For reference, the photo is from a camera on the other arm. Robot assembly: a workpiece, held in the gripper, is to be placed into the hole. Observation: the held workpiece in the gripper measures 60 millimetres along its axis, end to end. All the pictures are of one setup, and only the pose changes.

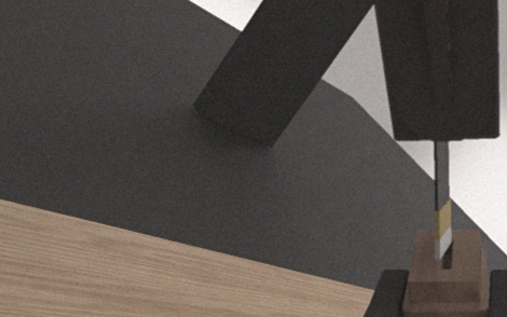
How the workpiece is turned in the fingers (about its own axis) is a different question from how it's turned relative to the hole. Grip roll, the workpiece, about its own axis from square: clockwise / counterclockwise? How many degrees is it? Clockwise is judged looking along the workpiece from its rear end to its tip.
Clockwise, 7 degrees
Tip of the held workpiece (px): (443, 250)
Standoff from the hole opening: 3.3 mm

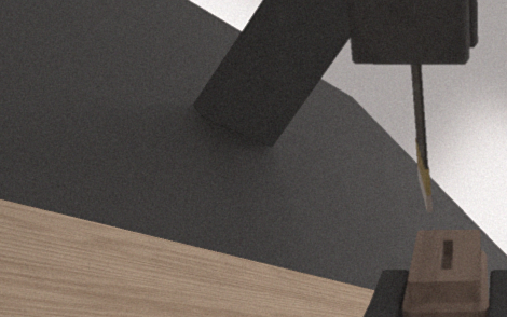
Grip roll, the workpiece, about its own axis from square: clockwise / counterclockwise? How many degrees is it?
Counterclockwise, 14 degrees
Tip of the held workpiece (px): (425, 194)
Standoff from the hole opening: 13.1 mm

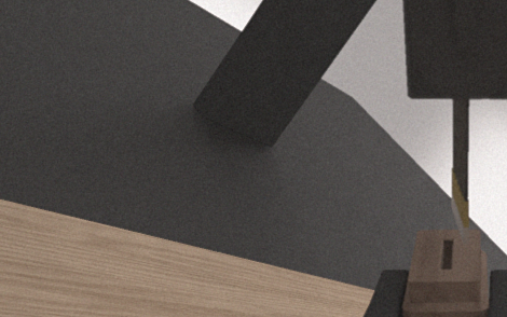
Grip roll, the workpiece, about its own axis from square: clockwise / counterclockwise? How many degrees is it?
Counterclockwise, 11 degrees
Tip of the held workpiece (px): (459, 225)
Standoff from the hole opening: 8.0 mm

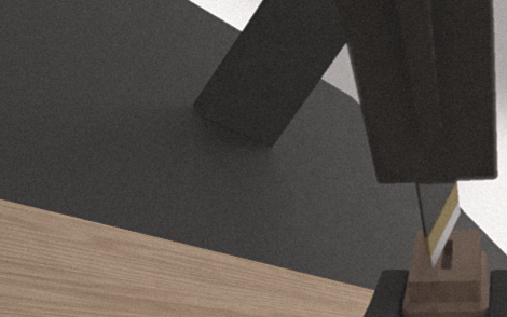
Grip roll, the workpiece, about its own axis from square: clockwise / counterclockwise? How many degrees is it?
Clockwise, 21 degrees
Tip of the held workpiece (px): (444, 239)
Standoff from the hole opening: 6.1 mm

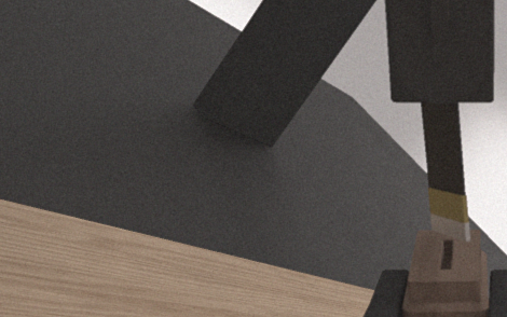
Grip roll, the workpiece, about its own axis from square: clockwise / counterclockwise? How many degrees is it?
Counterclockwise, 31 degrees
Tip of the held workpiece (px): (450, 235)
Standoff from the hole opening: 3.9 mm

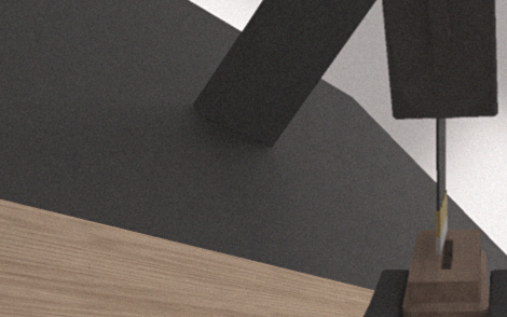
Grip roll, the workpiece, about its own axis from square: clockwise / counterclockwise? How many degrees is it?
Clockwise, 3 degrees
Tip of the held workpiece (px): (441, 241)
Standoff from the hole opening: 1.6 mm

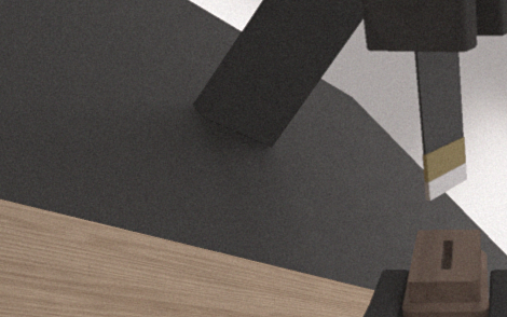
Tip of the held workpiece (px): (447, 189)
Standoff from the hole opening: 13.7 mm
